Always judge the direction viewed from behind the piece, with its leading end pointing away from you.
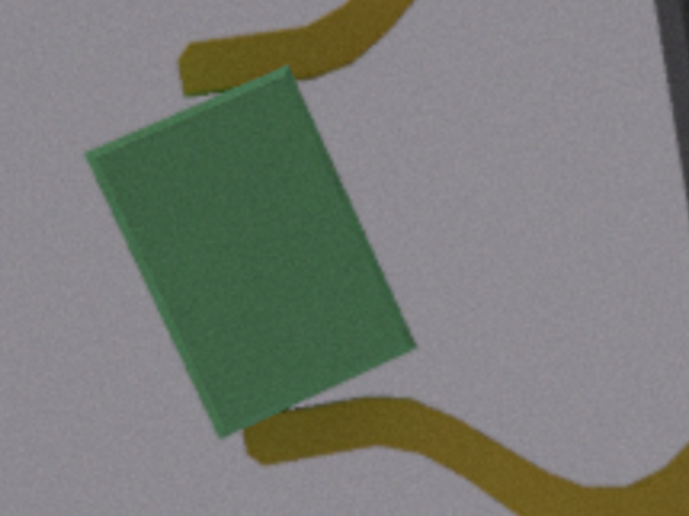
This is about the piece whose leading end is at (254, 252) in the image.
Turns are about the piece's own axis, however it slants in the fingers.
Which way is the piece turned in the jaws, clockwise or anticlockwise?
clockwise
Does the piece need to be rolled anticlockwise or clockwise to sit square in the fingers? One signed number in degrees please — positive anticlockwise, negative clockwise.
15
